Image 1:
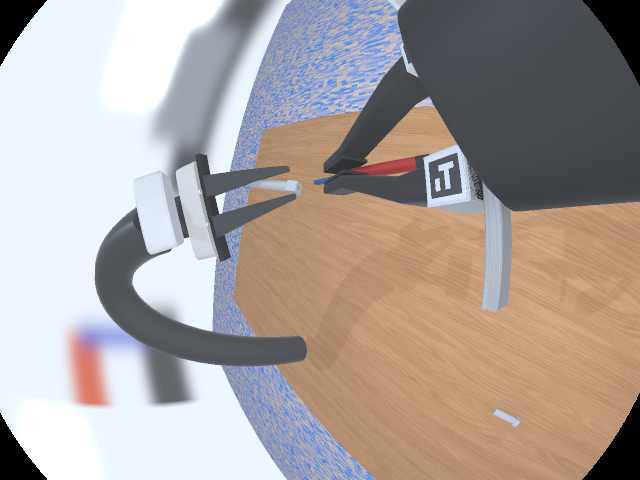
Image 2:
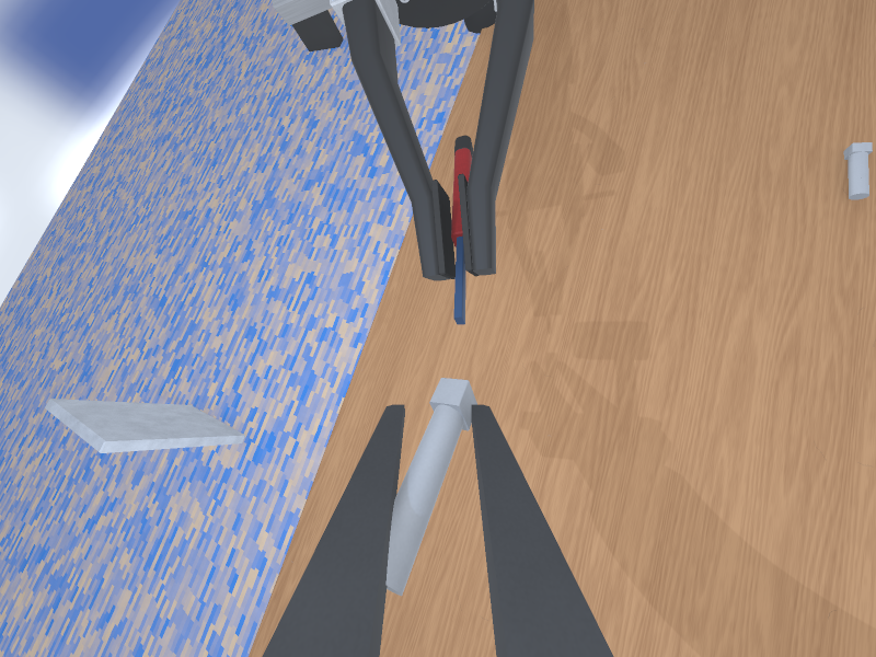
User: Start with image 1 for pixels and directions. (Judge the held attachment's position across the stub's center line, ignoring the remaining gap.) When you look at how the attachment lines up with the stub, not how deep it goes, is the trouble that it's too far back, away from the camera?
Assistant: Yes

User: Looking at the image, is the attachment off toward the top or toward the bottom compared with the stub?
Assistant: It's off toward the bottom of the image.

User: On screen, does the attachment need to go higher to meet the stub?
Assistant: Yes

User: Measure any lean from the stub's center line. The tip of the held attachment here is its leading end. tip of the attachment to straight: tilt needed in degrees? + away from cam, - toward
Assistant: -19°

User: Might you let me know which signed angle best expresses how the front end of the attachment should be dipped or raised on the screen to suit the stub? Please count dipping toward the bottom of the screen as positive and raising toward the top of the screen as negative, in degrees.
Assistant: -20°

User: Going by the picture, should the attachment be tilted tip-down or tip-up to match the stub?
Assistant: tip-up

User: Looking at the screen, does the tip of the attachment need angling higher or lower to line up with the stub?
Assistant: Higher
